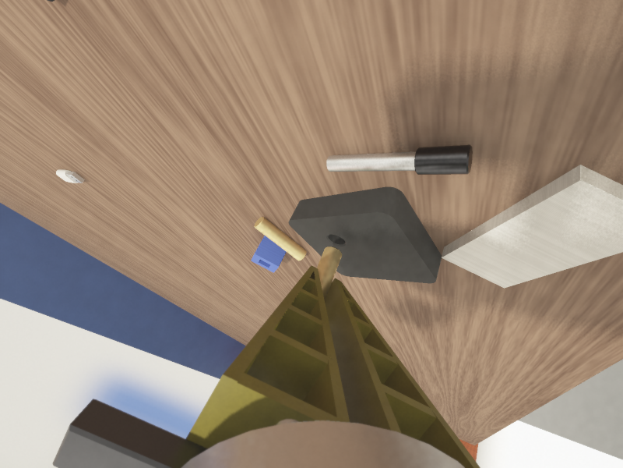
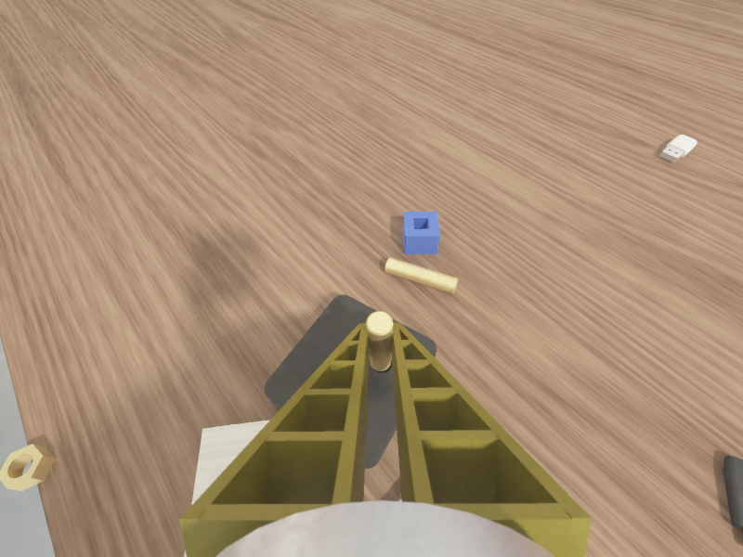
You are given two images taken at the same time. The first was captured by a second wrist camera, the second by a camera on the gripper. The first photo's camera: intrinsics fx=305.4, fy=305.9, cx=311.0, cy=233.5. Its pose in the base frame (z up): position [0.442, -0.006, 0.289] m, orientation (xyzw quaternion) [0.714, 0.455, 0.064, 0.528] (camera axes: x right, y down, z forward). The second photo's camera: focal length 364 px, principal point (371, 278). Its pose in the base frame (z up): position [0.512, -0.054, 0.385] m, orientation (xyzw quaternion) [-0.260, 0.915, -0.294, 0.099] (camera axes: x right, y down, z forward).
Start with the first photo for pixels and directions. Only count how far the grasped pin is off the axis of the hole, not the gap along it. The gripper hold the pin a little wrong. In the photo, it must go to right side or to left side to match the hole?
Left side
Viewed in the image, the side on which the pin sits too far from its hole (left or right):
Right
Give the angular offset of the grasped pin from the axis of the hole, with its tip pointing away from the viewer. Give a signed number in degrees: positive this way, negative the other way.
5
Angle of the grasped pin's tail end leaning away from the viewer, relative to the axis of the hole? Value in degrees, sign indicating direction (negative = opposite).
-5
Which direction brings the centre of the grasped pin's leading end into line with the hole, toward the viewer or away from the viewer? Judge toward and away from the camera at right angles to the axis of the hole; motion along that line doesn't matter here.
Away
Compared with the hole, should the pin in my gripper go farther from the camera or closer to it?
It should go farther from the camera.
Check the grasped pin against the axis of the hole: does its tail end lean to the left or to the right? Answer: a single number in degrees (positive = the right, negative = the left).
1
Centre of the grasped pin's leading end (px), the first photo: (333, 251)
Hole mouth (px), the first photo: (336, 240)
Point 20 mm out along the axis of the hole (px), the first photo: (323, 271)
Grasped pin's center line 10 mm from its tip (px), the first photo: (327, 266)
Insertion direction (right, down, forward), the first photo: [0.39, -0.81, 0.43]
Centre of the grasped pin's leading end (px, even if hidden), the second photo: (380, 361)
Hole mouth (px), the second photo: (381, 362)
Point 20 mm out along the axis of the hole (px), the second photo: (381, 344)
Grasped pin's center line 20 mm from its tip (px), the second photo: (380, 346)
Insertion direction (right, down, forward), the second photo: [0.03, 0.59, 0.81]
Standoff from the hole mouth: 8 mm
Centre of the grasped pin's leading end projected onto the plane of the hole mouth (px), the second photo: (380, 367)
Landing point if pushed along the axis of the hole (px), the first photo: (338, 239)
